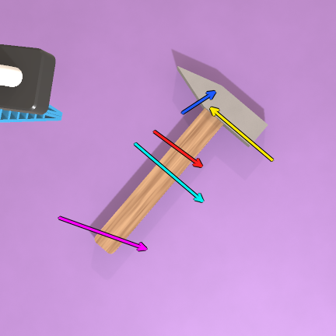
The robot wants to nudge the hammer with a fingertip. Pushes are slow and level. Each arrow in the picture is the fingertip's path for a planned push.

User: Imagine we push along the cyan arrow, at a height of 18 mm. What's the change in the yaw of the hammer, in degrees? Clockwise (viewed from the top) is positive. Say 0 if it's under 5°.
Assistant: -36
